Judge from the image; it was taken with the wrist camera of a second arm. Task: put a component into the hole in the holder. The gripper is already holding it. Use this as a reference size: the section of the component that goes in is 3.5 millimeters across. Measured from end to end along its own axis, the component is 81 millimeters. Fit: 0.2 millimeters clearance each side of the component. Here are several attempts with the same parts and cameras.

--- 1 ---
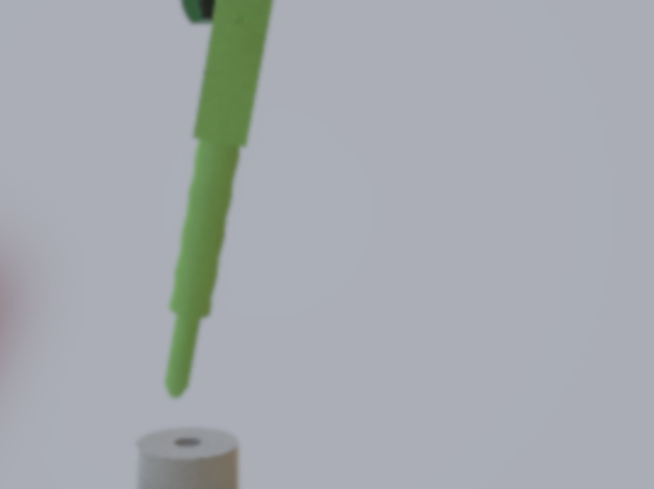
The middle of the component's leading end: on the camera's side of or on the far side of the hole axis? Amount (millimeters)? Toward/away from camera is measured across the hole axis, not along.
far side, 2.0 mm
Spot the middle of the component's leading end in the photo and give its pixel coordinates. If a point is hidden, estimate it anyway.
(174, 395)
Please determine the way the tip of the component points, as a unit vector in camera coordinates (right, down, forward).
[-0.18, 0.94, 0.30]

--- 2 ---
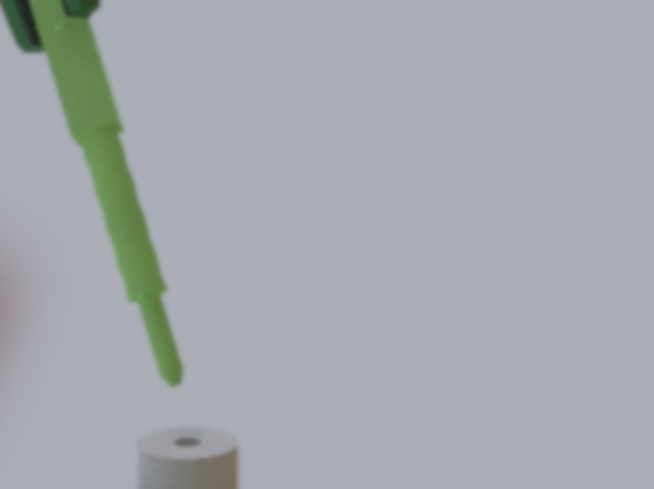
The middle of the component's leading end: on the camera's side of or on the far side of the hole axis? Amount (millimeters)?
far side, 1.9 mm
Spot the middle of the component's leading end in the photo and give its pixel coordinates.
(175, 386)
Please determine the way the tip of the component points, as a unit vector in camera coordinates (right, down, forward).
[0.31, 0.94, -0.16]

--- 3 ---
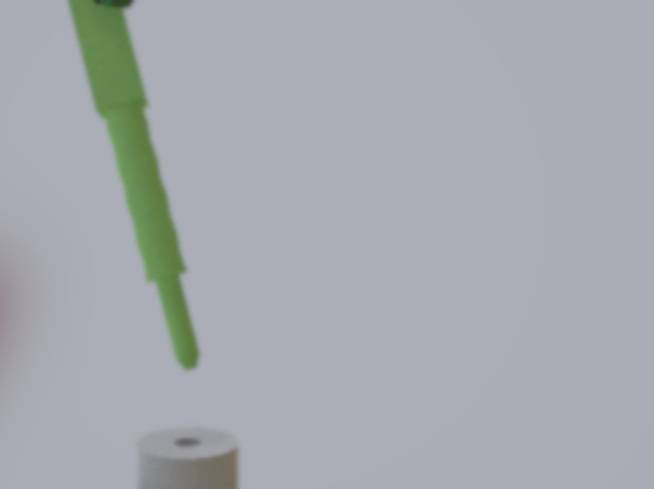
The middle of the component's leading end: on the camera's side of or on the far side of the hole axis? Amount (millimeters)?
camera's side, 0.9 mm
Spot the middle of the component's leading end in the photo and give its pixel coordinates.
(191, 369)
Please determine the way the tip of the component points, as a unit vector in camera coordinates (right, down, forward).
[0.26, 0.96, -0.13]

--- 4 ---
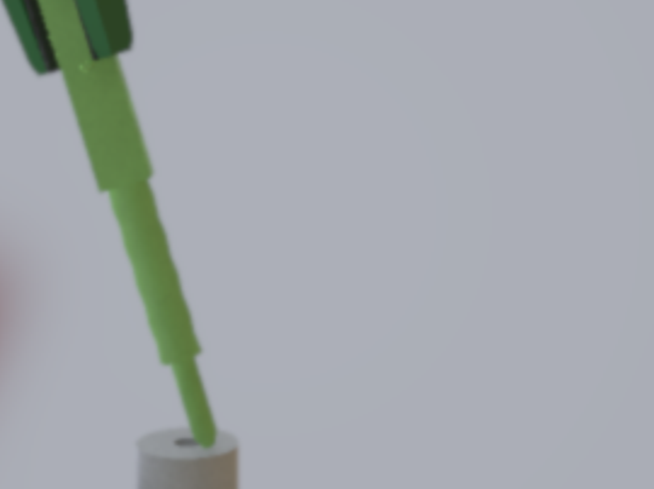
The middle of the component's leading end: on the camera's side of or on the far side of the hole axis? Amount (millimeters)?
camera's side, 3.0 mm
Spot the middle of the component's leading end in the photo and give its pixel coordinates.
(209, 445)
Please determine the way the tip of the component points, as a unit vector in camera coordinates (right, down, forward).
[0.28, 0.95, 0.17]
